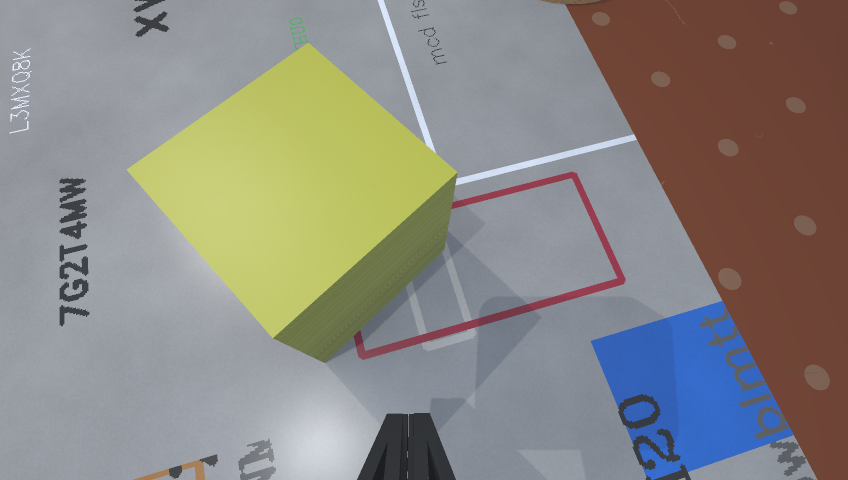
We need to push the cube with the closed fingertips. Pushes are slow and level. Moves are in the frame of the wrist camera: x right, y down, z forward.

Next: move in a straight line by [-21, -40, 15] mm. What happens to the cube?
It slides along with almost no turn.

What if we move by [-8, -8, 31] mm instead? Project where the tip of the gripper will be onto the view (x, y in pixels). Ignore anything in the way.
[385, 355]

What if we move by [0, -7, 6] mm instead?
[409, 386]

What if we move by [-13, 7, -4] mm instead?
[353, 459]
